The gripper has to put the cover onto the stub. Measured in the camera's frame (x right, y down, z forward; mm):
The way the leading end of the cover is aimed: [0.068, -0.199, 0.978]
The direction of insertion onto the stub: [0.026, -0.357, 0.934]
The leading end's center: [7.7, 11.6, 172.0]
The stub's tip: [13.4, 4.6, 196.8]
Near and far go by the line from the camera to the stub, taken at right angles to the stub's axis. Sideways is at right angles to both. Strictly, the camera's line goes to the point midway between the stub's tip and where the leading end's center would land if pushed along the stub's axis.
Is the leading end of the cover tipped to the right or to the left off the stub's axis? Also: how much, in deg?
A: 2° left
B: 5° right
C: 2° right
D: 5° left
C
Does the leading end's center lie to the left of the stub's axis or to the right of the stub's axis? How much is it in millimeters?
4.9 mm left
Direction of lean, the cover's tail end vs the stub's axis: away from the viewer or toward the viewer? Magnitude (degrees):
10° toward
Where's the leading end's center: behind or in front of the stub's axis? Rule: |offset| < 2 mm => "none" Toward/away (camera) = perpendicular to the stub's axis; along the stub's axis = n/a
in front
